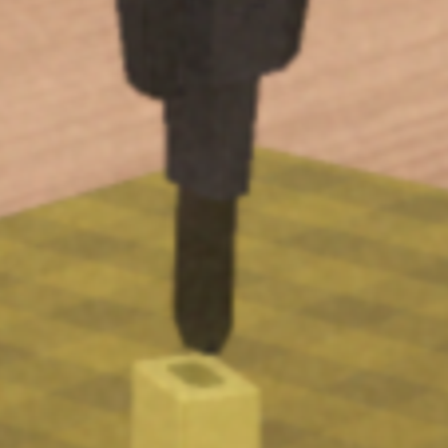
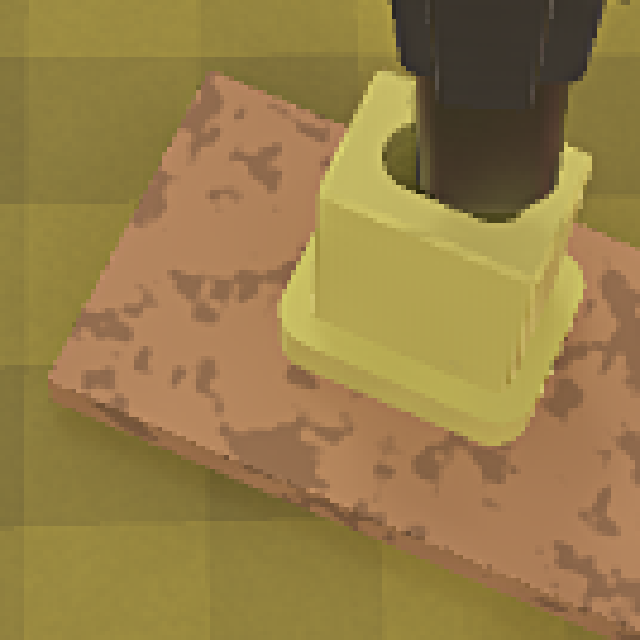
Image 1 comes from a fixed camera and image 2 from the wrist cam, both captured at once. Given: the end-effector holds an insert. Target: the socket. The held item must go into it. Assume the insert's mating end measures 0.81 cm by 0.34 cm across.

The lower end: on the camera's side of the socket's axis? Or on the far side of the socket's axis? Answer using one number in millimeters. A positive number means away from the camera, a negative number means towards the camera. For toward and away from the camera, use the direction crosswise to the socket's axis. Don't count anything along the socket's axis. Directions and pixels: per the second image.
-2

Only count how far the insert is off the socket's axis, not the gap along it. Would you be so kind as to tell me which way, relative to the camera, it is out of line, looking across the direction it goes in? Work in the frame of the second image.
Toward the camera

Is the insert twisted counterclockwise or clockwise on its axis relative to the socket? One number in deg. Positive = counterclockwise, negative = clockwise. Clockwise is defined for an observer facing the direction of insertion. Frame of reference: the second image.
20

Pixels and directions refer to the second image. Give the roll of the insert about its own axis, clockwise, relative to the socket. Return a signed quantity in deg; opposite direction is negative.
-20

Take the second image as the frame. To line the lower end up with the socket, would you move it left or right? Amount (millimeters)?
Left, 2 mm

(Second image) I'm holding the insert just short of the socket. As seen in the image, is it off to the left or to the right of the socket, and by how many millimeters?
To the right, 2 mm
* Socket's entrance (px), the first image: (195, 374)
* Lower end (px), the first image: (201, 349)
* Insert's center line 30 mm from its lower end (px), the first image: (210, 79)
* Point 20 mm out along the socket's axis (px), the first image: (195, 191)
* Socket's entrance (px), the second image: (457, 173)
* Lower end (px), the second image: (485, 196)
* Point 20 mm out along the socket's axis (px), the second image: (491, 4)
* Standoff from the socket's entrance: 2 mm
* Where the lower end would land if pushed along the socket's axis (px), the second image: (482, 210)
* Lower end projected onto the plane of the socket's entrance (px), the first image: (201, 366)

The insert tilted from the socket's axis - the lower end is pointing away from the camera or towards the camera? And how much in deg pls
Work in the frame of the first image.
Away, 4°

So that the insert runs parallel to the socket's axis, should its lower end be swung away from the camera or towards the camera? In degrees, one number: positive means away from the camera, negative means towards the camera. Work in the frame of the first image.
-4
